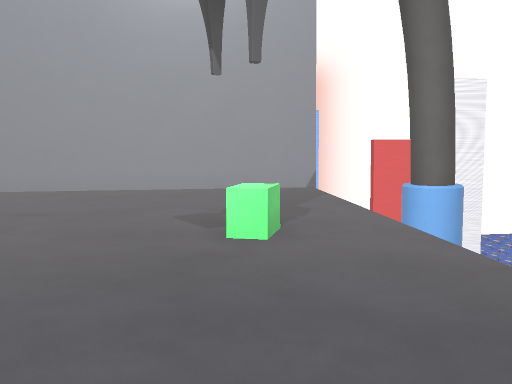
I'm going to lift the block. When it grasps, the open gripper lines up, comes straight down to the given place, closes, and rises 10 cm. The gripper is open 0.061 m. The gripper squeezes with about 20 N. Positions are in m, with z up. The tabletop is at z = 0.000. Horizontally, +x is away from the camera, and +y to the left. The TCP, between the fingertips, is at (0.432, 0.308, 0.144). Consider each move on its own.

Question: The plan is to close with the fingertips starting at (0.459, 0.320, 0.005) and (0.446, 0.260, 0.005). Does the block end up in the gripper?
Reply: Yes.

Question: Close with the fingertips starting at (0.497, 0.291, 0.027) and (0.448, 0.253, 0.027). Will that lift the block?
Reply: No.

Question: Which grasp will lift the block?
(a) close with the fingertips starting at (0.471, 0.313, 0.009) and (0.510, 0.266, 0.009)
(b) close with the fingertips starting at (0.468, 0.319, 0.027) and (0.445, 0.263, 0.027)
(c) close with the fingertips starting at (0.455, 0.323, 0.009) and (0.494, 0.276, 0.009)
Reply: (b)

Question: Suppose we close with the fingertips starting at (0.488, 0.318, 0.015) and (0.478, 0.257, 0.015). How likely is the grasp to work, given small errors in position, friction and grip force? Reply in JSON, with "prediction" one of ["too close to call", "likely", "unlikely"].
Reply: {"prediction": "too close to call"}

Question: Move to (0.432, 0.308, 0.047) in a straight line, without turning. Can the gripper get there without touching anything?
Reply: Yes.

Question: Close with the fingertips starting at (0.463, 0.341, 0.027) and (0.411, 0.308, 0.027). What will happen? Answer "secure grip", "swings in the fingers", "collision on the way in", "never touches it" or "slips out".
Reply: slips out

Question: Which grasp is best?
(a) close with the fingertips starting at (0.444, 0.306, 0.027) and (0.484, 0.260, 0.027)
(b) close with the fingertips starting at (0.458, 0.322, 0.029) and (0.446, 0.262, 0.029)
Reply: (b)

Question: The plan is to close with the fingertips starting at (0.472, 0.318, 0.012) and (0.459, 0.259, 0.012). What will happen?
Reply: It's held firmly, and lifts cleanly.

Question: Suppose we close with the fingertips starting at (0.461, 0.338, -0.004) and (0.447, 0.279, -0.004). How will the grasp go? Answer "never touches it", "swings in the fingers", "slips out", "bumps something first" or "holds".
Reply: bumps something first

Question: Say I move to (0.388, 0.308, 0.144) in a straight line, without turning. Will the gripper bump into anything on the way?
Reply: No

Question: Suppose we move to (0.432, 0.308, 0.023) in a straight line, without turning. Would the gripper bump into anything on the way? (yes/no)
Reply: no

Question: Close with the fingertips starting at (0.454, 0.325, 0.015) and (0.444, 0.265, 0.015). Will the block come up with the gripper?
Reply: Yes.

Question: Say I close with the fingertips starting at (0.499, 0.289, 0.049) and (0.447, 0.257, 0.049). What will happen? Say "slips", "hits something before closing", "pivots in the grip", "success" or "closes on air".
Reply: closes on air
